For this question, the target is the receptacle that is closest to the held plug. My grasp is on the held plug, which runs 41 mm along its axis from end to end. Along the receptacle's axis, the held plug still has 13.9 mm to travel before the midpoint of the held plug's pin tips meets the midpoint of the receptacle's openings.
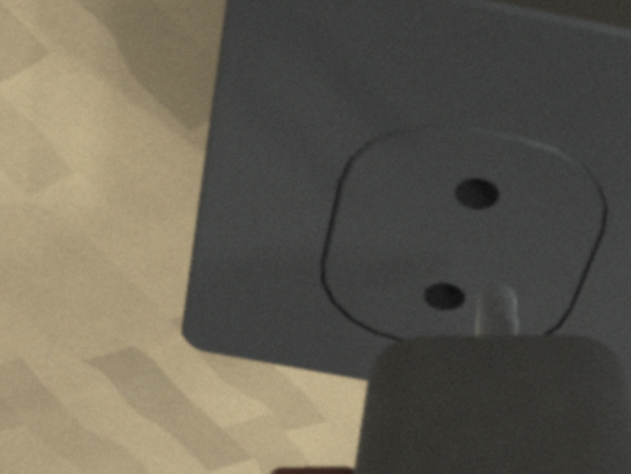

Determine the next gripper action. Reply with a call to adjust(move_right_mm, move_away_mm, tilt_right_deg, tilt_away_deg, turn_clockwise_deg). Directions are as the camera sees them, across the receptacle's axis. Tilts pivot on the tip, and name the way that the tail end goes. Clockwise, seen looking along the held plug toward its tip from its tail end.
adjust(-5.5, -4.5, -2, 20, 13)
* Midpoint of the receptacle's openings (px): [460, 247]
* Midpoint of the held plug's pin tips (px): [496, 371]
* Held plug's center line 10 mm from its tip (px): [496, 426]
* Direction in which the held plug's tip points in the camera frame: [-0.02, -0.28, 0.96]
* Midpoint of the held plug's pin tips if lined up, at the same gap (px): [450, 343]
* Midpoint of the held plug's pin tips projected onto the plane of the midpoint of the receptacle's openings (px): [503, 275]
